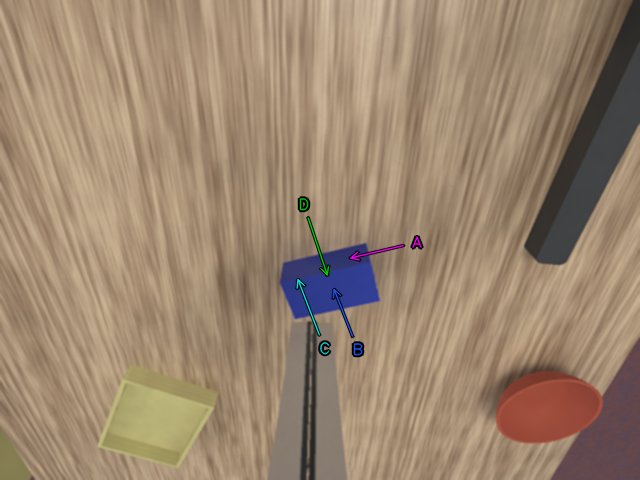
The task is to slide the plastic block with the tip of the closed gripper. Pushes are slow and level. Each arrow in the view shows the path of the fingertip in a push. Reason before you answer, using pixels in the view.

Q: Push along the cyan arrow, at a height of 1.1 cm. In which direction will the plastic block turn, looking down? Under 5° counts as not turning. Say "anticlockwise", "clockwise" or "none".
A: Center of mass: [330, 281]
Path: [319, 335] to [297, 279]
Looking along the push, its line passes 2.6 cm left of the center of mass.
Pushing on the left turns it clockwise.
Answer: clockwise
